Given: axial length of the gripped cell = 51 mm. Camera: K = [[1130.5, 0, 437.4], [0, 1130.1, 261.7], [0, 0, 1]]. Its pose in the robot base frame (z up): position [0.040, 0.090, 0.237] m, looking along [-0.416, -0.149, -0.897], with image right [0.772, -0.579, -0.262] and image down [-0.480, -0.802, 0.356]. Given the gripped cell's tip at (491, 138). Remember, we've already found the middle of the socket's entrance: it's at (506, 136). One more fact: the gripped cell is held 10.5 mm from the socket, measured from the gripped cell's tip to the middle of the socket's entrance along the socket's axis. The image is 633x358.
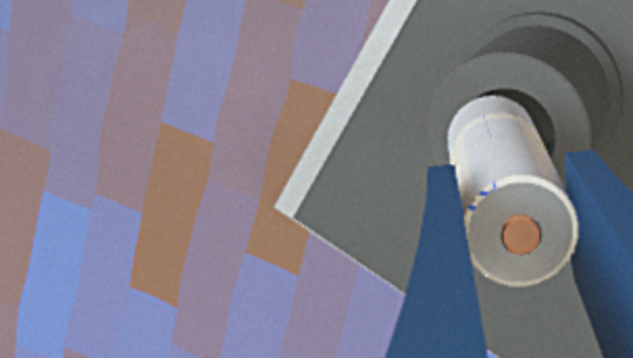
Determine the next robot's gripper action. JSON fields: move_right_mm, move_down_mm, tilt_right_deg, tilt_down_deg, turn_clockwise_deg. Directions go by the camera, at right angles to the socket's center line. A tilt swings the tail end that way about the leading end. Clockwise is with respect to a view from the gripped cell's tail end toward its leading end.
{"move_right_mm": 0.3, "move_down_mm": 2.5, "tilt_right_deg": -17, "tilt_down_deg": 2, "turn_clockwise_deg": 0}
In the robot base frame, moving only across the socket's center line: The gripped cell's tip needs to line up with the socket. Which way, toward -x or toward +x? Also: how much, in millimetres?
1.2 mm -x
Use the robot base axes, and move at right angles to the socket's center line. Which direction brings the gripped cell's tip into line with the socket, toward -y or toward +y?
-y
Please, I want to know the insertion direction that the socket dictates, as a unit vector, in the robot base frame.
[0.00, 0.00, -1.00]
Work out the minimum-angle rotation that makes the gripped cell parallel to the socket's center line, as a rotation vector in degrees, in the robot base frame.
[-8, -15, 0]
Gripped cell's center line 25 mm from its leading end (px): (504, 179)
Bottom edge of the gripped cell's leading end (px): (490, 180)
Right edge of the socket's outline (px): (555, 140)
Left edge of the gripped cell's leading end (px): (448, 138)
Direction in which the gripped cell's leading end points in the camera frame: [-0.03, -0.33, 0.94]
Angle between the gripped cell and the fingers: 0°
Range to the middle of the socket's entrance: 19.7 cm
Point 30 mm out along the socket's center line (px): (464, 188)
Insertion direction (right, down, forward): [0.26, -0.36, 0.90]
